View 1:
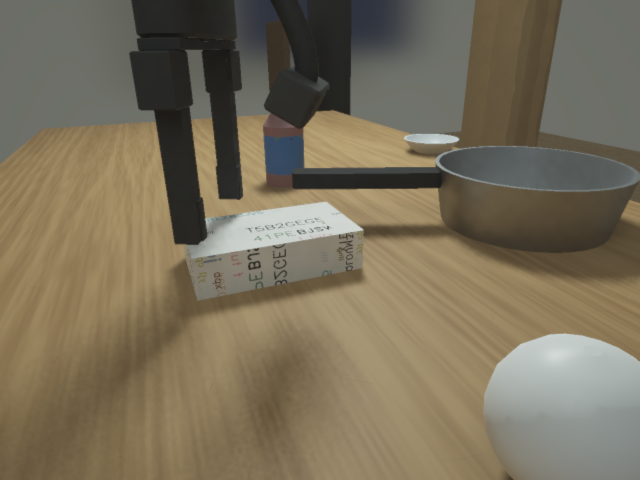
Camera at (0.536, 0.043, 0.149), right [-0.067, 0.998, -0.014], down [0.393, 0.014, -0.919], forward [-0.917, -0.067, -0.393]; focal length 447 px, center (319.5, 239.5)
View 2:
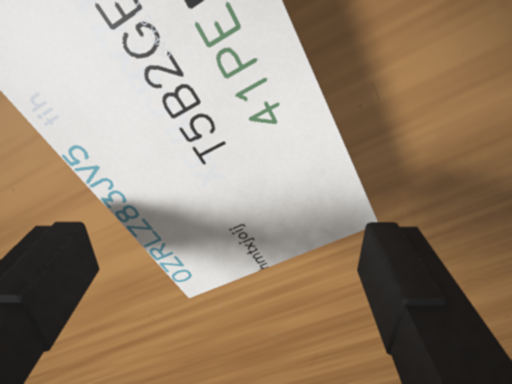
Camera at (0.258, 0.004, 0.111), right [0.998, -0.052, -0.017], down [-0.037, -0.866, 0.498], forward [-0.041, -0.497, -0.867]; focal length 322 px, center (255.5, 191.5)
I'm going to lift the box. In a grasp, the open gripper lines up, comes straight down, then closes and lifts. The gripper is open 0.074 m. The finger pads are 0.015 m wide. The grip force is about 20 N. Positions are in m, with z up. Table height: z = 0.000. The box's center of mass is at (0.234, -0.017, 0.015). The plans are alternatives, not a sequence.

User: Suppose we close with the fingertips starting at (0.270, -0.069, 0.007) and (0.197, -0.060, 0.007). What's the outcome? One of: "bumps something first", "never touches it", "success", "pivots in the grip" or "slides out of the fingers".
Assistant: bumps something first

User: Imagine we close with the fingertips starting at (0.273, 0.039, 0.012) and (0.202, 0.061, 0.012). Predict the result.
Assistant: It slips out as the fingers close.
